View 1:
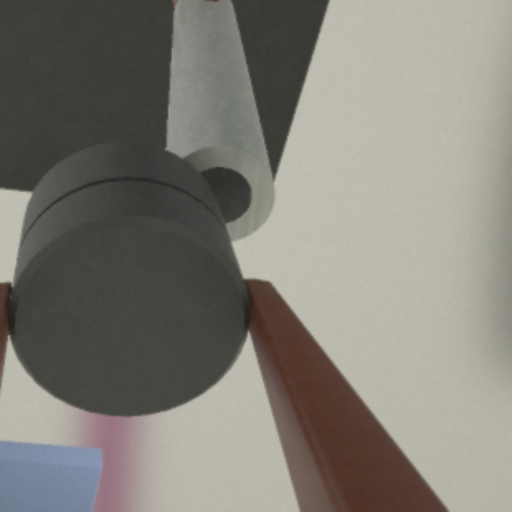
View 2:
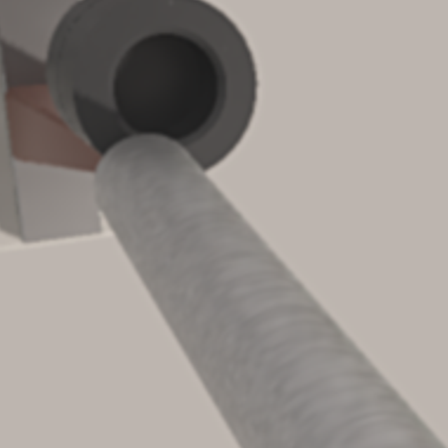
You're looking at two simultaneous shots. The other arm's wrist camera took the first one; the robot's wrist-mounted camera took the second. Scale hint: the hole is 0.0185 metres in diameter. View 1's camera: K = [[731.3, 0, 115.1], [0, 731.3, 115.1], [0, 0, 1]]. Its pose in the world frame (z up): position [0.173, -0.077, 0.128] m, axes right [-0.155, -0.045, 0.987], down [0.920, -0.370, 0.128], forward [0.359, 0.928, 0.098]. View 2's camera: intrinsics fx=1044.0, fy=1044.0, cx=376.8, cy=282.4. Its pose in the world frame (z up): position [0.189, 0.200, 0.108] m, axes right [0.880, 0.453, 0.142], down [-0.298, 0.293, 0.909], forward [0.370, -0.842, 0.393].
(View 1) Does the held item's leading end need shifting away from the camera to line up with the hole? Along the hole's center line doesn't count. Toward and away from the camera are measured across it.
Yes

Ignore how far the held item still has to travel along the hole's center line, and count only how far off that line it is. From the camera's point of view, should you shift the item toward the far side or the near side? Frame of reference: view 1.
The far side

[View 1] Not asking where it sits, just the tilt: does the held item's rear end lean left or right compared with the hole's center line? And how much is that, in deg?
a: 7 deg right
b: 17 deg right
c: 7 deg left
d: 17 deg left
a

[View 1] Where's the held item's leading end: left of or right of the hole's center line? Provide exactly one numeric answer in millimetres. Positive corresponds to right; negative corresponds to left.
16.4

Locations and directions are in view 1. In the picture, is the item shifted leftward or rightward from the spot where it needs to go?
It's shifted rightward.
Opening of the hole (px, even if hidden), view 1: (122, 232)
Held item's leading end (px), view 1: (219, 196)
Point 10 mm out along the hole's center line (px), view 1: (120, 203)
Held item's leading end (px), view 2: (145, 184)
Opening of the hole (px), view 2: (168, 89)
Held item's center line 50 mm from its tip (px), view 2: (239, 313)
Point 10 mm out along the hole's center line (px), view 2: (186, 98)
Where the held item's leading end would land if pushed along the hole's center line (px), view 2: (143, 182)
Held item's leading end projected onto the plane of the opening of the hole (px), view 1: (220, 200)

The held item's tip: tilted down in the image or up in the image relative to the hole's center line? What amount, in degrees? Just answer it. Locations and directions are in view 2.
Up, 7 deg

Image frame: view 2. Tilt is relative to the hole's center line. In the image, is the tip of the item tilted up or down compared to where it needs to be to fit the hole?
up
